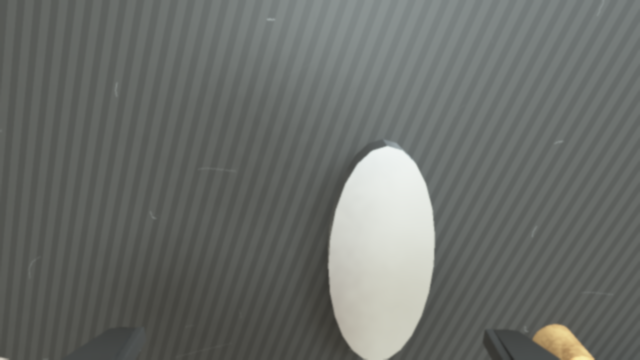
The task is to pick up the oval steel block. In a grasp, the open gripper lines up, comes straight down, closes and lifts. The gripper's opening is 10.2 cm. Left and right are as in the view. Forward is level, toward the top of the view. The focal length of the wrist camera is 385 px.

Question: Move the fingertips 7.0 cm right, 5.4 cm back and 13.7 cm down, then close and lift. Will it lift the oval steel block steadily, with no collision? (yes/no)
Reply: no
